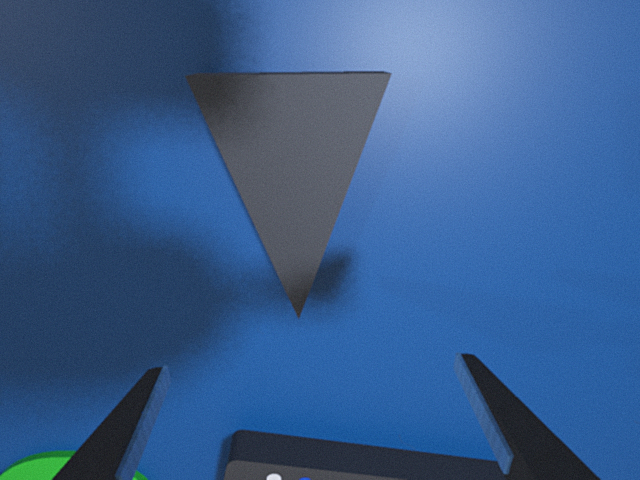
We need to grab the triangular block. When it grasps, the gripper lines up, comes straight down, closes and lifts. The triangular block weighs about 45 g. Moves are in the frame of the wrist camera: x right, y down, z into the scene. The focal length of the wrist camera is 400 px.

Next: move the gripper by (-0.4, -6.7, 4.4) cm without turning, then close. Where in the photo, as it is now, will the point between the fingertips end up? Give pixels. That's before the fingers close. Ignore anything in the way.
(302, 138)

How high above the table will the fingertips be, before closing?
0.7 cm

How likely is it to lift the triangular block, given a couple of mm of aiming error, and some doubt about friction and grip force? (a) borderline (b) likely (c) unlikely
b

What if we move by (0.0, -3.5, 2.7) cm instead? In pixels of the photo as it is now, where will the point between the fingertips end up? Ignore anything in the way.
(314, 226)

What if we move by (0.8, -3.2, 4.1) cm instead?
(338, 238)
